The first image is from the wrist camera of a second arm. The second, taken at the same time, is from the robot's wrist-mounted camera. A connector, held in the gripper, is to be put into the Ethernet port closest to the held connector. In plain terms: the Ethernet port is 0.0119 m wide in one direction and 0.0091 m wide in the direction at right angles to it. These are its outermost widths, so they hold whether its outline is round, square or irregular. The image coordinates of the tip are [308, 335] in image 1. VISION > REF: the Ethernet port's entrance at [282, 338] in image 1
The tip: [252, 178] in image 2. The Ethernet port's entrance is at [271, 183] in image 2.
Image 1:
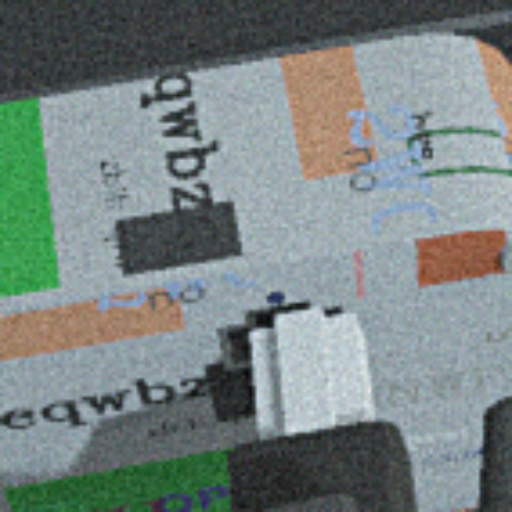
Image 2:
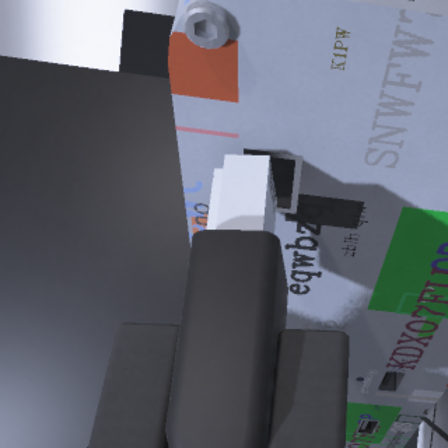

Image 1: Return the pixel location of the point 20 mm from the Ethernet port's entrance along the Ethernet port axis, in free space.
[311, 492]
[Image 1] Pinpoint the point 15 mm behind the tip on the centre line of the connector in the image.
[320, 454]
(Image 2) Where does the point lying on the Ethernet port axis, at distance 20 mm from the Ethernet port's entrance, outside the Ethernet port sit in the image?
[258, 287]
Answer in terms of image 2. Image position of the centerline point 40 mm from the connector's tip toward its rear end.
[227, 428]
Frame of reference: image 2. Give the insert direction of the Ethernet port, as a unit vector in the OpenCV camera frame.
[0.05, -0.88, 0.47]
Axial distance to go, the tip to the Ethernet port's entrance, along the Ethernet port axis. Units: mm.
2 mm
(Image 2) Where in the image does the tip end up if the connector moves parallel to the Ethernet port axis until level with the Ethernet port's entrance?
[253, 168]
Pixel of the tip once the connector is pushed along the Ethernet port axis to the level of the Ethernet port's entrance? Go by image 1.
[305, 319]
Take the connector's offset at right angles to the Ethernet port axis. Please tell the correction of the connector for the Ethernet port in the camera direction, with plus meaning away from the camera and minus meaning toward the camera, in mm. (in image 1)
+3 mm
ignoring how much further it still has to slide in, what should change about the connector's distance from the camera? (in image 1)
make it farther
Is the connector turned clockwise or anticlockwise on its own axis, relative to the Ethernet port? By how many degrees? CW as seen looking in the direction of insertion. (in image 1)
anticlockwise, 7.9 degrees
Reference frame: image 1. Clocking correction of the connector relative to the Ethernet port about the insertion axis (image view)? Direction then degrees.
CW 7.9 deg
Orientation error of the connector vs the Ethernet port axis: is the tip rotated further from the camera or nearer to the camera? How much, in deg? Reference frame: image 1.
nearer, 1.5 degrees
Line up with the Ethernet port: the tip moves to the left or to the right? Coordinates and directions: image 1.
left
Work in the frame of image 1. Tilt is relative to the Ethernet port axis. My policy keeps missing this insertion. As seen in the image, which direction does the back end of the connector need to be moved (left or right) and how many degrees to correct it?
Right, 4.6 degrees
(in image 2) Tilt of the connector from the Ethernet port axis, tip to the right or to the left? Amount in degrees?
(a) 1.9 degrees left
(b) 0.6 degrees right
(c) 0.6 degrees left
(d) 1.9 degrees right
a
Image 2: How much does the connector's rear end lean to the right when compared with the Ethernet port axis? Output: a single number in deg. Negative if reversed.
1.9
